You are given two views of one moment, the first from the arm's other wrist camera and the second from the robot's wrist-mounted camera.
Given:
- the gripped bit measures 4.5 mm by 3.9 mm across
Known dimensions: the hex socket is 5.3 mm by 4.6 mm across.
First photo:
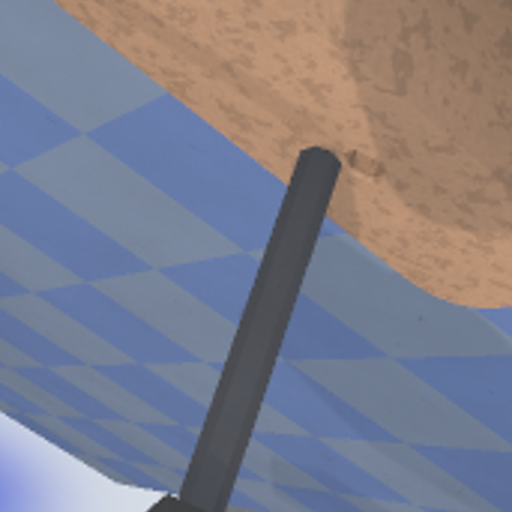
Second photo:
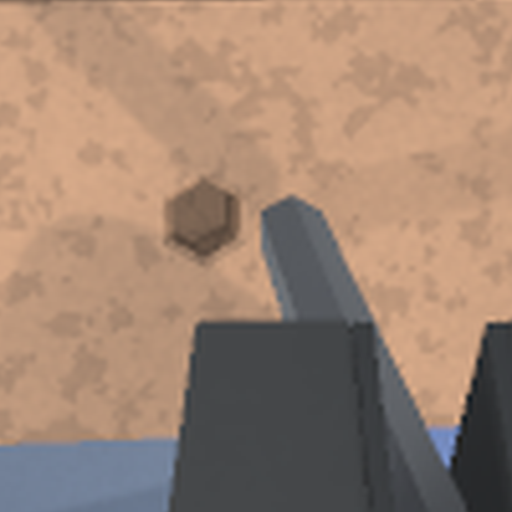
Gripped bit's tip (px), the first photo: (322, 155)
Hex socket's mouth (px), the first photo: (363, 167)
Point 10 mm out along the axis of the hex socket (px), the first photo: (326, 245)
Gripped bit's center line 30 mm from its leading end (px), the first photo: (226, 430)
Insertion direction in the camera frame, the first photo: [0.44, -0.80, 0.41]
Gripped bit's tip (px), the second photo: (290, 227)
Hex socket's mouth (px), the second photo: (206, 220)
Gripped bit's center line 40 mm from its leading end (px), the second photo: (376, 446)
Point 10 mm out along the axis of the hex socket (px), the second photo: (233, 256)
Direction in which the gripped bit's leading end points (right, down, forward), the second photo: [0.00, -0.16, 0.99]
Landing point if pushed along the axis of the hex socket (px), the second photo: (283, 220)
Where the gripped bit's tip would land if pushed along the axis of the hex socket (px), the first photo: (330, 139)

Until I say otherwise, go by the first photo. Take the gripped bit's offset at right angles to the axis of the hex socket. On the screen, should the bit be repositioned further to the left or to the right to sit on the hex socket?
It should be repositioned further to the right.

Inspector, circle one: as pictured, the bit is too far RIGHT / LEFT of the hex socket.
Left

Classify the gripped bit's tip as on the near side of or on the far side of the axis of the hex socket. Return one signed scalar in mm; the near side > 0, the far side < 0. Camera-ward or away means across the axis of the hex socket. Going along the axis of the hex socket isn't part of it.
+3

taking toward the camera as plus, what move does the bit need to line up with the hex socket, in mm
-3 mm

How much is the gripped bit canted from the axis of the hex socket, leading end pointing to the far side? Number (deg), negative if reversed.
-3

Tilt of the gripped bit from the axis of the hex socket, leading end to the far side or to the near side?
Near side

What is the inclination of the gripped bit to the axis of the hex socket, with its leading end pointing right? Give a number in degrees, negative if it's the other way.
-6
